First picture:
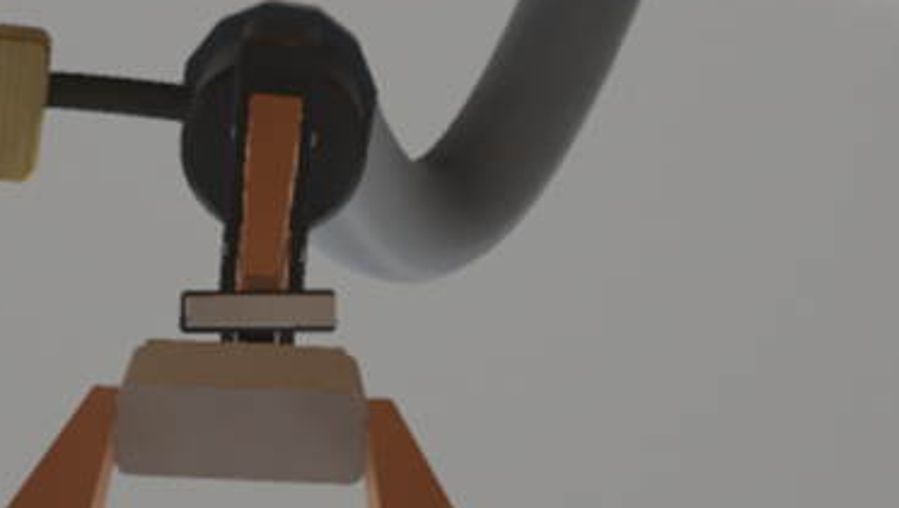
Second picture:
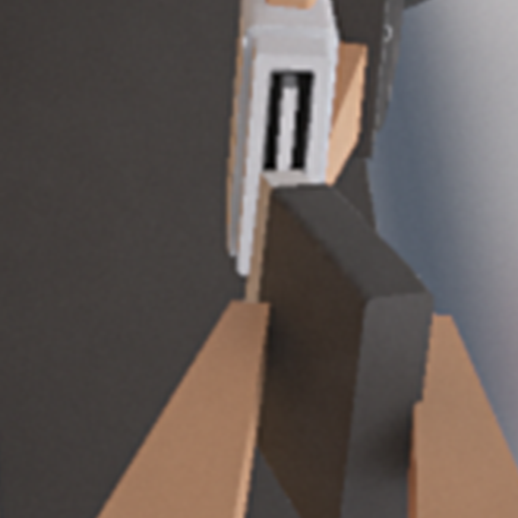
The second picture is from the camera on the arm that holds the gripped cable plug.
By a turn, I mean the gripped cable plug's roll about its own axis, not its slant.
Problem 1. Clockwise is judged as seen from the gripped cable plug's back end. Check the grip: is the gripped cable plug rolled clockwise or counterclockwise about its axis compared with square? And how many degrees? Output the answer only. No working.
3° clockwise

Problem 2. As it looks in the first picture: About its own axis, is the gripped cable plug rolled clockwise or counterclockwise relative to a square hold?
Counterclockwise

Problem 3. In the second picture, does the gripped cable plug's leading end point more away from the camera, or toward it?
Away
